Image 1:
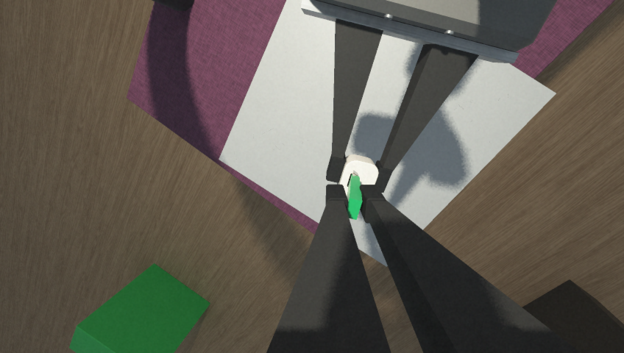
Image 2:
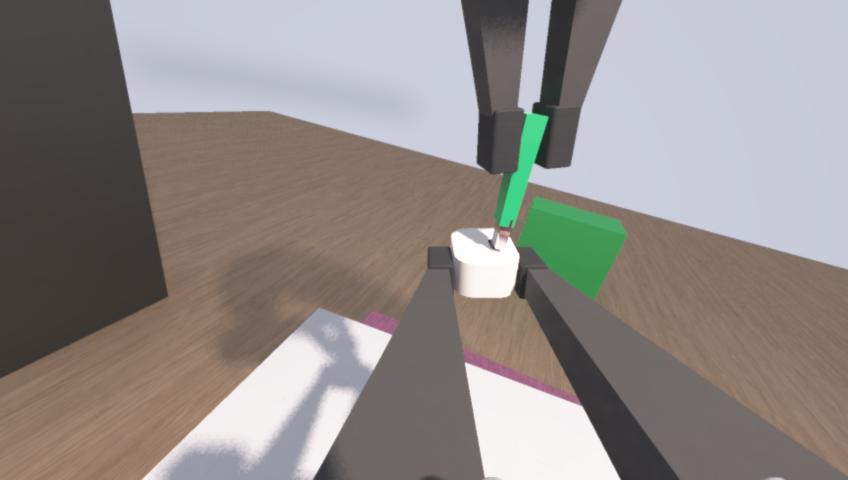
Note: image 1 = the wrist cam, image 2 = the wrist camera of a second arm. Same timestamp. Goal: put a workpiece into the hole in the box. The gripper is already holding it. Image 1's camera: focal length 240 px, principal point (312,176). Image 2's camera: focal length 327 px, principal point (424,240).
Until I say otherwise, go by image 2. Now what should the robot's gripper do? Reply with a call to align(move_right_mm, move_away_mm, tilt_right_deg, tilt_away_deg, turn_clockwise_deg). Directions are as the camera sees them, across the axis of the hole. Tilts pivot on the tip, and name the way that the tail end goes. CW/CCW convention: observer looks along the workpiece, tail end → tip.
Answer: align(-0.9, 4.3, -8, -3, 2)
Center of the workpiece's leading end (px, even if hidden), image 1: (354,176)
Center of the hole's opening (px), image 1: (351,180)
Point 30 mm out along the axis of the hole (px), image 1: (357,199)
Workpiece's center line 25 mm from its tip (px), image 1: (353,190)
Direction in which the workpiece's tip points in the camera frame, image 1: [0.17, -0.36, 0.92]
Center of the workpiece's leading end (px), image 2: (497,245)
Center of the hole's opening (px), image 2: (495,244)
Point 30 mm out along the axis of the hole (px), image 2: (502,174)
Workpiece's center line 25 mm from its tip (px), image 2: (512,186)
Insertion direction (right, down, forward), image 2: [0.00, 0.90, 0.44]
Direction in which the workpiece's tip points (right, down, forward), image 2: [-0.14, 0.89, 0.42]
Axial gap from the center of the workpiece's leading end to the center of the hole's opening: 2 mm
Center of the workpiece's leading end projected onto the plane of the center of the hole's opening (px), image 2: (496,248)
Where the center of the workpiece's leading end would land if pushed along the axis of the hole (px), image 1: (353,175)
